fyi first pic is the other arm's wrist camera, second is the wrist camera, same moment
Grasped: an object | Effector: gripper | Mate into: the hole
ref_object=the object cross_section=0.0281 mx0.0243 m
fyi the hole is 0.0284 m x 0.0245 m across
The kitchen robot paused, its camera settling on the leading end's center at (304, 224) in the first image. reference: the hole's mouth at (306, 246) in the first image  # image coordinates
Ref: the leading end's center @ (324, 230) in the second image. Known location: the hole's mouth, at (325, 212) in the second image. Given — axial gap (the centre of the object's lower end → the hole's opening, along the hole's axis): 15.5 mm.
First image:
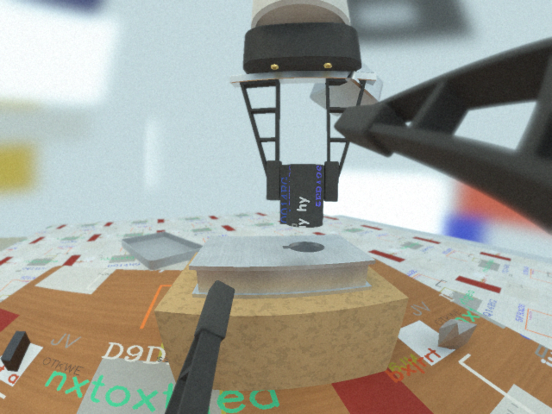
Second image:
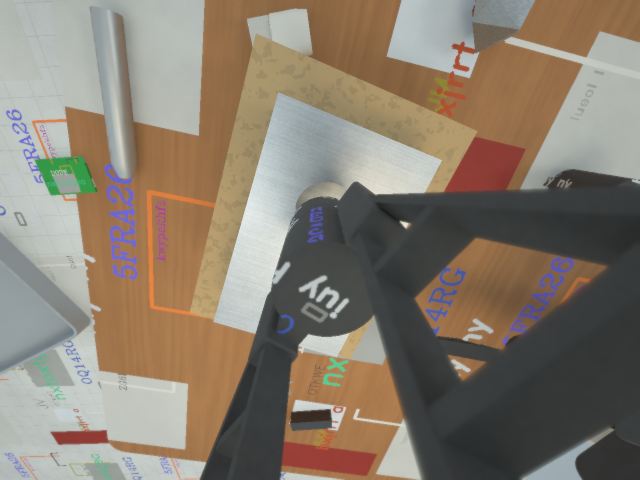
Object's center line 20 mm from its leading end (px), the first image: (305, 193)
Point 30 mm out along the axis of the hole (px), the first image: (308, 202)
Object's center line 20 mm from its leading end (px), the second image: (325, 255)
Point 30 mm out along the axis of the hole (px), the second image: (328, 242)
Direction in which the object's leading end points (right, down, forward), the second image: [0.01, -0.38, 0.93]
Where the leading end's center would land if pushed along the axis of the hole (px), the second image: (323, 216)
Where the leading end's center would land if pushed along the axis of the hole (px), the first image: (303, 246)

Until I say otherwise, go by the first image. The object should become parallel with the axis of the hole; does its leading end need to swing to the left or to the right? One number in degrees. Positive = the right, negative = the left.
0

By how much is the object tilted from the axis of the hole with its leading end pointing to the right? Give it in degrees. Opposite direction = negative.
0

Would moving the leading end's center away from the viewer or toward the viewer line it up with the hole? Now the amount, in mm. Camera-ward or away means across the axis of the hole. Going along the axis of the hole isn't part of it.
0 mm

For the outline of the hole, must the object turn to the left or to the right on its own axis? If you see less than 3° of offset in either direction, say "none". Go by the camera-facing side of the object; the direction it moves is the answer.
Right

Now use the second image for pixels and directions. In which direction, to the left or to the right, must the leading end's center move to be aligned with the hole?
Right

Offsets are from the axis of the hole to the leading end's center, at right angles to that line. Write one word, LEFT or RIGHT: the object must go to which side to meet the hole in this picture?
RIGHT
